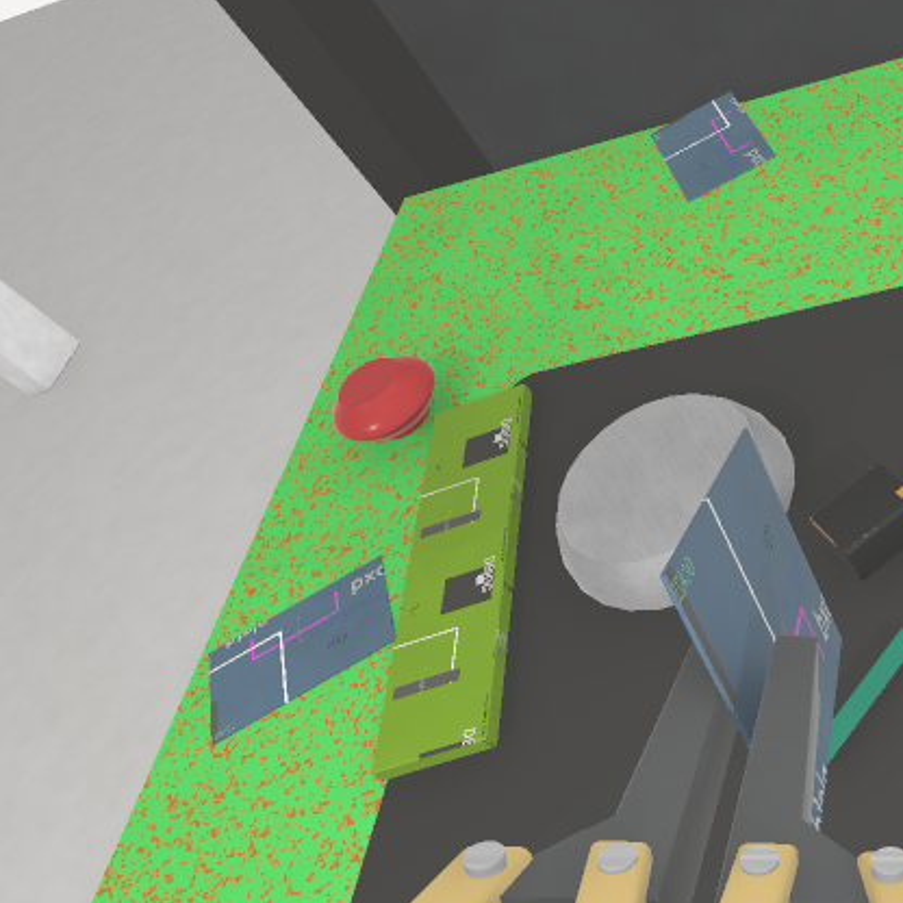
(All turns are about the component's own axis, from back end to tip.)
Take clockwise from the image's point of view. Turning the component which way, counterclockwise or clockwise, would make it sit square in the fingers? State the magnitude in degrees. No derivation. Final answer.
clockwise, 22°

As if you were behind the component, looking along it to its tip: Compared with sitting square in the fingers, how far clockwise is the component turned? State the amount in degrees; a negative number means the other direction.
-22
